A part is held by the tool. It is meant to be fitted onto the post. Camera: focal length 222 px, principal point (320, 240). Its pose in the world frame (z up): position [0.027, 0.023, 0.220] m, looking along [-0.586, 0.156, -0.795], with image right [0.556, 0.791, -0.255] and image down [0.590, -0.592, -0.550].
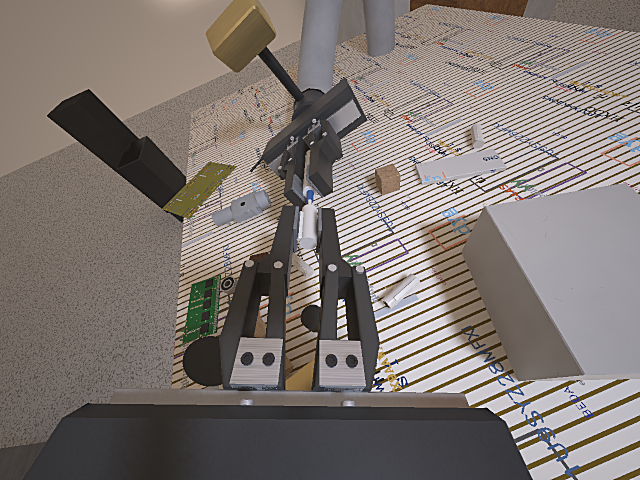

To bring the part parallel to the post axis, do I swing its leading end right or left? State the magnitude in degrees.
right, 0.2°
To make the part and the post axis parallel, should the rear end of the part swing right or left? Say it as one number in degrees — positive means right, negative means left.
-0.2
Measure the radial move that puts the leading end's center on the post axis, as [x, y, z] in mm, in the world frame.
[-0.1, -0.2, 0.0]
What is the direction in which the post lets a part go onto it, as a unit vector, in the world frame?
[-0.83, 0.52, -0.18]
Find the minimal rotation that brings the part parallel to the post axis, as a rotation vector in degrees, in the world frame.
[0, 0, 0]
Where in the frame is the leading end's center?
(309, 210)
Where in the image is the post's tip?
(309, 206)
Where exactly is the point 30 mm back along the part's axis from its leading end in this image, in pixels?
(308, 235)
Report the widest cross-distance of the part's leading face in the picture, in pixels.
15 px
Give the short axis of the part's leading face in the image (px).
12 px
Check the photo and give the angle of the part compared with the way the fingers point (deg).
0.4°
